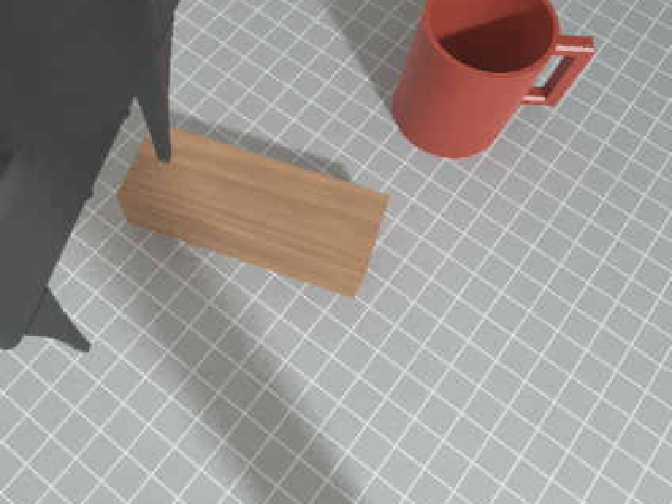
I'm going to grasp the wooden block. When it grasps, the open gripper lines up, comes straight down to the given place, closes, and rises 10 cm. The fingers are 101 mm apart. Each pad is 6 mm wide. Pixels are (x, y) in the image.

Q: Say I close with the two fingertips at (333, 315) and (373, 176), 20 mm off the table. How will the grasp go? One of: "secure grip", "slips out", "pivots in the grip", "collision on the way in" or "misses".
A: secure grip
